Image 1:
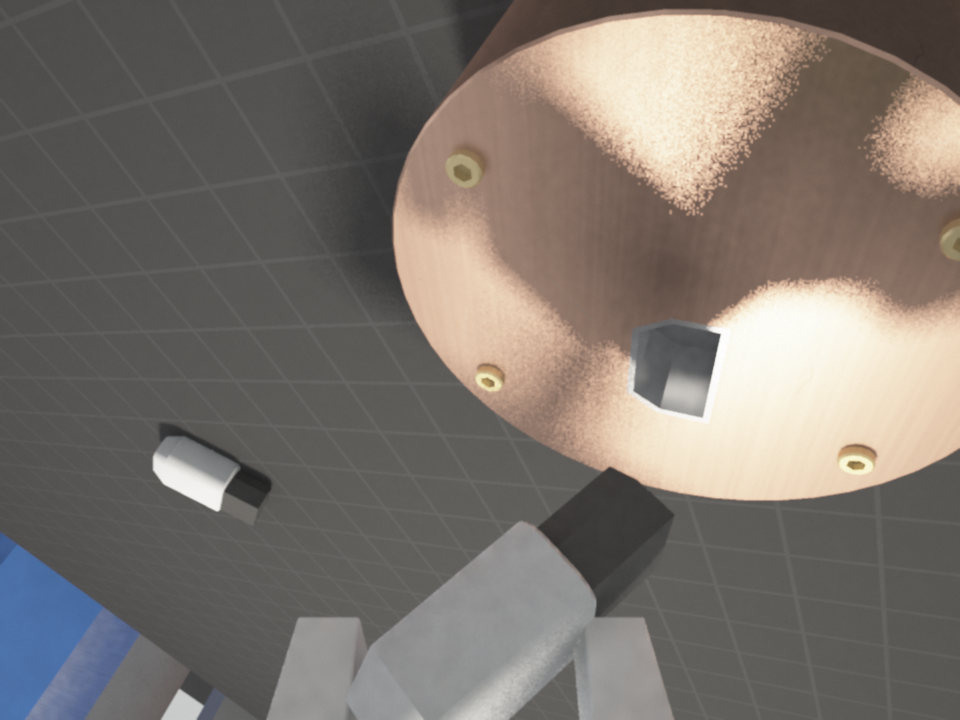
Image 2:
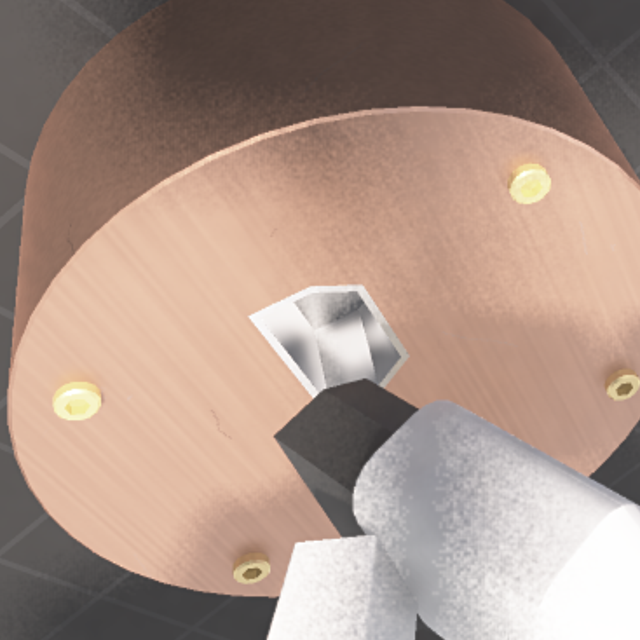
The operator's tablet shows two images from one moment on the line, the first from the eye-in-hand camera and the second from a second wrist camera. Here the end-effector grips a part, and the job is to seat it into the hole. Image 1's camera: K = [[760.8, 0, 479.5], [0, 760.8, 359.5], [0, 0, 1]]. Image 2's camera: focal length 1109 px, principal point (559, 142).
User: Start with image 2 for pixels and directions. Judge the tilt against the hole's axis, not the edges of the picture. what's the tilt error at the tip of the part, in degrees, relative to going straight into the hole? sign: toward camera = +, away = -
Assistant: -14°
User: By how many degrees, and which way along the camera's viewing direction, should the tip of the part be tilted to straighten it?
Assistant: 14° toward the camera
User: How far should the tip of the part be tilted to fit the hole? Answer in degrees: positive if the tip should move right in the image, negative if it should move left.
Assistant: +28°
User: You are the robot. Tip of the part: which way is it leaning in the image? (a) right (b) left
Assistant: b
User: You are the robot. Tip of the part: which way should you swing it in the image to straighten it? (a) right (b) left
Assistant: a
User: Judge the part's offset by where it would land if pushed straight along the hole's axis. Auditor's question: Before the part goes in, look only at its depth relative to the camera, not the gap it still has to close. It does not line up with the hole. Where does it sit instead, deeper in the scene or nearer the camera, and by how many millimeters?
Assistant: Nearer the camera, 6.1 mm
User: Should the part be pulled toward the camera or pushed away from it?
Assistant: pushed
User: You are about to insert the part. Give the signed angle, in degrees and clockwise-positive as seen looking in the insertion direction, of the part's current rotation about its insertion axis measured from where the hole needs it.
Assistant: +4°
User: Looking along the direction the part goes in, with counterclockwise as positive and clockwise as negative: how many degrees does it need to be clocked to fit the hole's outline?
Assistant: 4°
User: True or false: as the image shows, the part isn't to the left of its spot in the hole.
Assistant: False
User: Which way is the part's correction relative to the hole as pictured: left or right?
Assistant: Right
